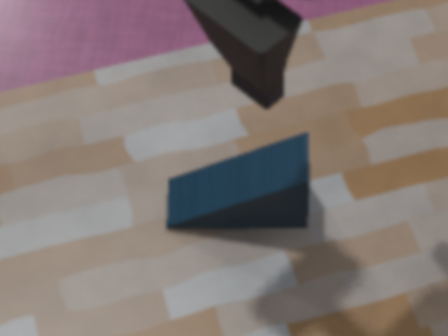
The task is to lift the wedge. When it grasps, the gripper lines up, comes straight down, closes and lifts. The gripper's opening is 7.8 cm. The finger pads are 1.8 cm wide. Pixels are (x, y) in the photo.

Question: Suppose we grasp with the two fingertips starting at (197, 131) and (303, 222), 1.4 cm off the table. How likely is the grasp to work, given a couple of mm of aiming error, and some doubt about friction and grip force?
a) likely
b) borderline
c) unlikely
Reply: b
